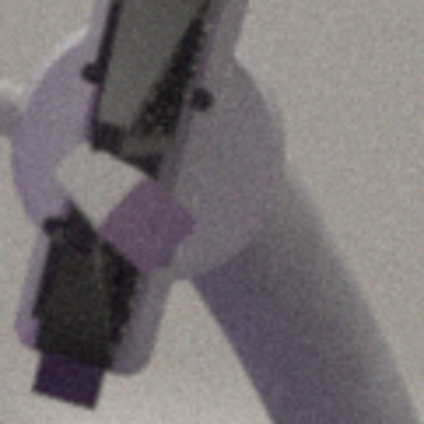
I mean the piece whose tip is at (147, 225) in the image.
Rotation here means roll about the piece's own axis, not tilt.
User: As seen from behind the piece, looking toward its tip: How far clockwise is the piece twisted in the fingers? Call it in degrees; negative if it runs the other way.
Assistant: -27.9
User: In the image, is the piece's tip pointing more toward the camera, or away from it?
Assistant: Toward
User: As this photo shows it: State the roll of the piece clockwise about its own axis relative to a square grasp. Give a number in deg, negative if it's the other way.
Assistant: 27.9
